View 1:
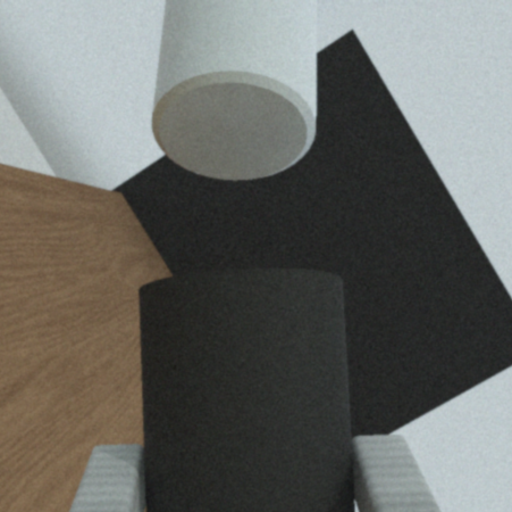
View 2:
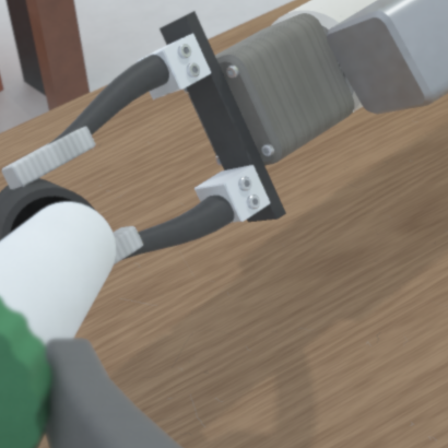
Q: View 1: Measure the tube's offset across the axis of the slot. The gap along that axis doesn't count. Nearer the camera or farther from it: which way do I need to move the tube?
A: Farther from it.

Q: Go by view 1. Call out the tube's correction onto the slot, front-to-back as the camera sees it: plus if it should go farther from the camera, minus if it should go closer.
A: +2 mm

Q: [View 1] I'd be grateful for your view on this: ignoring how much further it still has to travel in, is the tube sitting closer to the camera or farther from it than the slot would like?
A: closer

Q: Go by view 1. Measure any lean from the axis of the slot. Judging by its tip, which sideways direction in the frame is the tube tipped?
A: Left

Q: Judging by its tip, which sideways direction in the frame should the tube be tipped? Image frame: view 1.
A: Right

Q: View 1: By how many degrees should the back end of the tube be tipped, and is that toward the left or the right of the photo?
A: 5°, toward the left.

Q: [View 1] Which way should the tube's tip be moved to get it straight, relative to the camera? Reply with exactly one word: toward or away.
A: away

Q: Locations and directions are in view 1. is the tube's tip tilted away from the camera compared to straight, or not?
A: no
